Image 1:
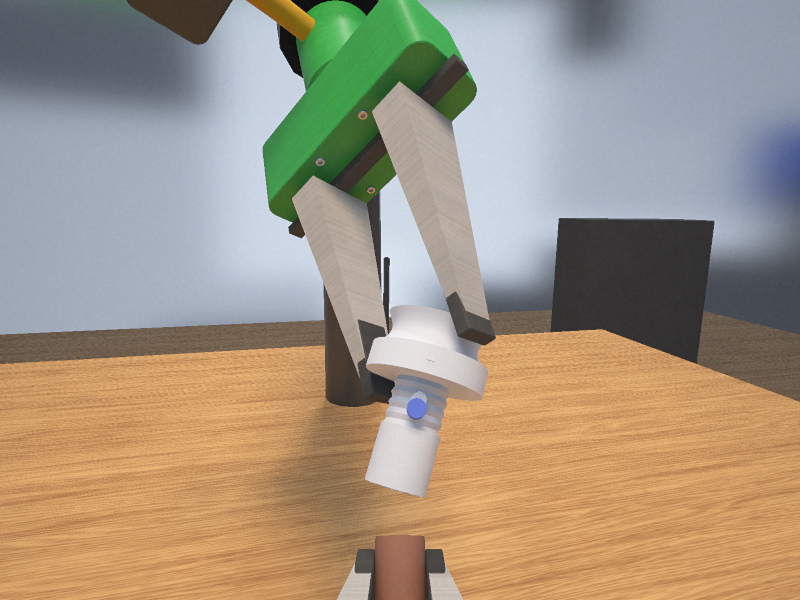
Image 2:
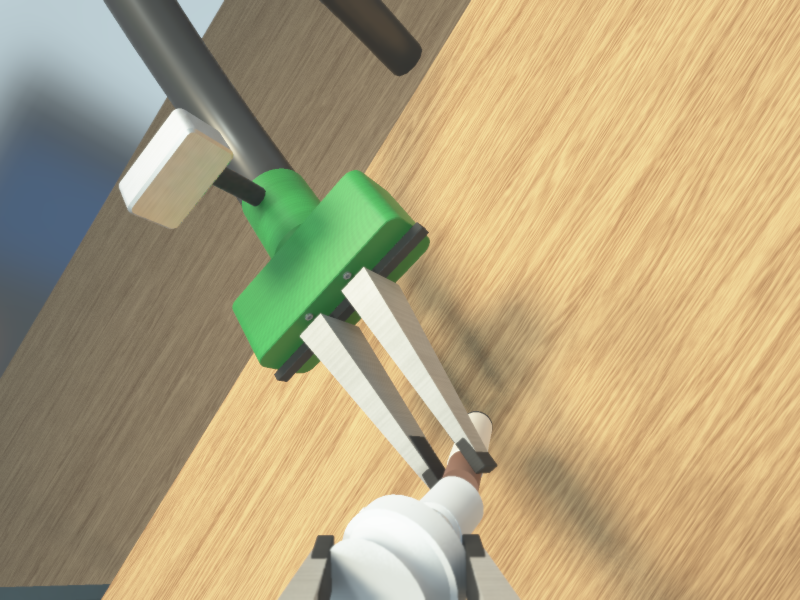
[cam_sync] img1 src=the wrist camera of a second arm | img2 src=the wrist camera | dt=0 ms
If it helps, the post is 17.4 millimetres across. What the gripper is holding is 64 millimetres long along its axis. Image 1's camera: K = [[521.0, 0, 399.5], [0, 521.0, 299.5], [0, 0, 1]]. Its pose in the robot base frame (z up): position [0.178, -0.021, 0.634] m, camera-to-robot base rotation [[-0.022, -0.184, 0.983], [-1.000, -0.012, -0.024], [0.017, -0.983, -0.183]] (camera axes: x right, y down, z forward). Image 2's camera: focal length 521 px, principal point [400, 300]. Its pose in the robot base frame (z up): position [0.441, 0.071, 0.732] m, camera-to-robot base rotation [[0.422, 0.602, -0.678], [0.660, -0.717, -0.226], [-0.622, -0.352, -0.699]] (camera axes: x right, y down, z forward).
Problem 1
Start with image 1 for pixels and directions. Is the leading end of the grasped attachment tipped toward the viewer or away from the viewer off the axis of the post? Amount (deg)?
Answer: Away, 9°

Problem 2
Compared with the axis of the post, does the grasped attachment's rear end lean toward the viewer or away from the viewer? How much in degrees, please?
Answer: Toward, 9°

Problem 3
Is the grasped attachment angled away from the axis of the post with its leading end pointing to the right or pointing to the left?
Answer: Left

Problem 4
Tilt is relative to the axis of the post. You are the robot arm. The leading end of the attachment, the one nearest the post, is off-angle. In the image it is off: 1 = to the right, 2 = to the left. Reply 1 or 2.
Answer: 2

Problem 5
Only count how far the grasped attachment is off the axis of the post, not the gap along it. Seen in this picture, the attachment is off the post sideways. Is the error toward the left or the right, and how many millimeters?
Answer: Toward the left, 1.9 mm

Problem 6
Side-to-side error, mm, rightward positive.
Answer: -1.9 mm
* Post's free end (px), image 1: [399, 536]
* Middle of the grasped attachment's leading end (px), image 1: [394, 488]
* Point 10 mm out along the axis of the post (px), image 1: [399, 505]
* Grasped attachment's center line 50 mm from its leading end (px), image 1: [429, 359]
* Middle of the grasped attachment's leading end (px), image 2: [458, 502]
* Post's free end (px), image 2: [459, 487]
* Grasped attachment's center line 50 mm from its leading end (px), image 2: [396, 572]
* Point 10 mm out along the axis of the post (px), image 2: [456, 497]
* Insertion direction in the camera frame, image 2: [0.24, -0.09, 0.97]
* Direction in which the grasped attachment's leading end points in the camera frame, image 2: [0.52, -0.16, 0.84]
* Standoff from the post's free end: 15.9 mm
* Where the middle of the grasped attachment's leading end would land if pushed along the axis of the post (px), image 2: [462, 485]
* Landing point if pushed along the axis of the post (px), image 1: [394, 536]

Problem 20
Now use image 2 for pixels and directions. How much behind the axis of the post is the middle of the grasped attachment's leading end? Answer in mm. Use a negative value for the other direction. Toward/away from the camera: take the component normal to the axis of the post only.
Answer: -1.5

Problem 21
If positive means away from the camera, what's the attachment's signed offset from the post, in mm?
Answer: -1.5 mm
